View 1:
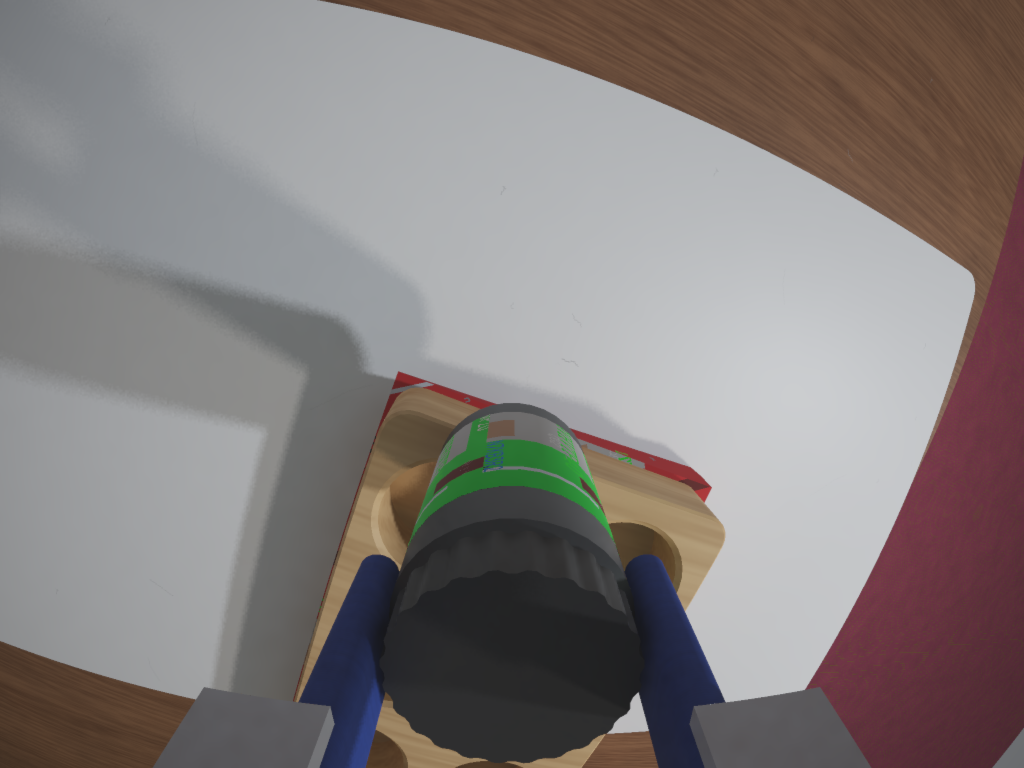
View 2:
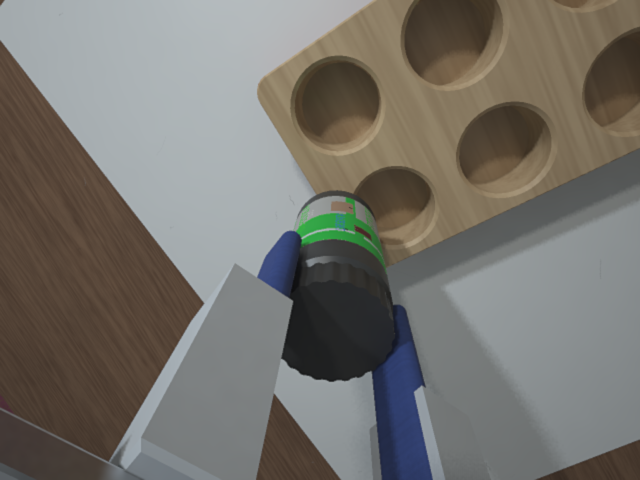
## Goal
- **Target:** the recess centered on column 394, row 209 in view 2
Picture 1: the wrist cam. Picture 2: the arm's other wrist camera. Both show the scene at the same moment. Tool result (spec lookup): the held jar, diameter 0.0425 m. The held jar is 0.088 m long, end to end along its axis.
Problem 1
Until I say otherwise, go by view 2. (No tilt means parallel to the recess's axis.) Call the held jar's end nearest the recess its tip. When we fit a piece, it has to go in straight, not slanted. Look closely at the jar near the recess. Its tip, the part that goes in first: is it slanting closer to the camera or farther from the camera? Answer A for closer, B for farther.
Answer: A
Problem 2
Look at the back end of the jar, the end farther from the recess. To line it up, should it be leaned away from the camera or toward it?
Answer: Toward it
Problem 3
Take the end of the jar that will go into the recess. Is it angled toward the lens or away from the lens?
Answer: Toward the lens
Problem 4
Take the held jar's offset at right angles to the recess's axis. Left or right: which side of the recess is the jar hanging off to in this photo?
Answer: left
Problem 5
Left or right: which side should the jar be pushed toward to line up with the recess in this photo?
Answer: right
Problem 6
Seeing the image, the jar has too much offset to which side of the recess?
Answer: The left
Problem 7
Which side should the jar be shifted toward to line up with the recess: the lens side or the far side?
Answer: the lens side
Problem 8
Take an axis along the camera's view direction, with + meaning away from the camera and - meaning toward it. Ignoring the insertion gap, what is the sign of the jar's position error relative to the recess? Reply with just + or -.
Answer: +
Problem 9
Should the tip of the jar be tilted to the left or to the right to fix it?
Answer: The tip should be tilted to the right.
